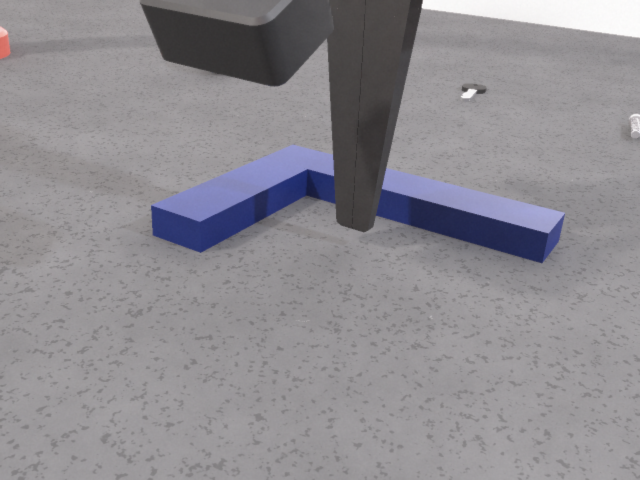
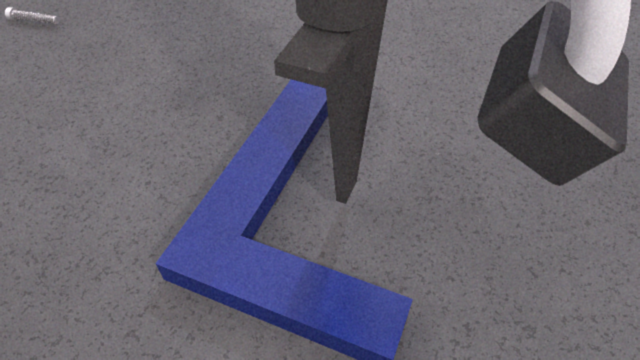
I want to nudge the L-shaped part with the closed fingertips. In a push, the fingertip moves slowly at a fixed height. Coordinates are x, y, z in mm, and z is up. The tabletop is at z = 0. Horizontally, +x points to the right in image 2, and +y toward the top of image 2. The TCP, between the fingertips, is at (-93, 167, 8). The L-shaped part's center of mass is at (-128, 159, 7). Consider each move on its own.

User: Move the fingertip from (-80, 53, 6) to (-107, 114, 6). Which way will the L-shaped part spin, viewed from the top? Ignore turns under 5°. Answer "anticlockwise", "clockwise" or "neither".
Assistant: anticlockwise

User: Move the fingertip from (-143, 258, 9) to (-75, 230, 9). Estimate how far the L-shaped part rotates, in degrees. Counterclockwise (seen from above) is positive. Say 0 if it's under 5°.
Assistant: -27

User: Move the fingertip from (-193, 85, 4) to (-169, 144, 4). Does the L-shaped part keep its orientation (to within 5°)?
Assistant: No

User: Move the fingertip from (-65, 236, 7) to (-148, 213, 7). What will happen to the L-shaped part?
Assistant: It slides, and turns counterclockwise by about 25° (seen from above).

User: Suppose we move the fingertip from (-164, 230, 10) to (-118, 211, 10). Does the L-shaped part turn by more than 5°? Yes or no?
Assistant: Yes

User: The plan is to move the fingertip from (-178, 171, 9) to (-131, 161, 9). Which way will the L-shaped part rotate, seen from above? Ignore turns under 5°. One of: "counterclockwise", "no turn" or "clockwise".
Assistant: no turn

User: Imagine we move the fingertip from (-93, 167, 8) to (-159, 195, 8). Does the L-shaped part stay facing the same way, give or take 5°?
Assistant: No

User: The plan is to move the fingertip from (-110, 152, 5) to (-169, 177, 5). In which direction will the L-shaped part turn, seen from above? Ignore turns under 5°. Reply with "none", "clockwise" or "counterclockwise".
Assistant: none

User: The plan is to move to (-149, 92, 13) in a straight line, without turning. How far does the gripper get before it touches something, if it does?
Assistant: About 40 mm

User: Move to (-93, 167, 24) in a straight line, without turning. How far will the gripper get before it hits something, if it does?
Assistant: All the way

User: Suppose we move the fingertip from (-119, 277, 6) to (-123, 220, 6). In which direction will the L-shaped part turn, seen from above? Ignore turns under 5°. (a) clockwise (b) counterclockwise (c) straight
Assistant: c

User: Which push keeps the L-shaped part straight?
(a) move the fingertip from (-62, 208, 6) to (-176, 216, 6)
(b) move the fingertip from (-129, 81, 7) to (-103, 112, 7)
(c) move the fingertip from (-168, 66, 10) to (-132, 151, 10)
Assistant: (c)

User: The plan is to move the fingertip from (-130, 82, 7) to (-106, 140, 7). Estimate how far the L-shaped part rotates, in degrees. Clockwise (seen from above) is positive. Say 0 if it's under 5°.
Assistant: -17
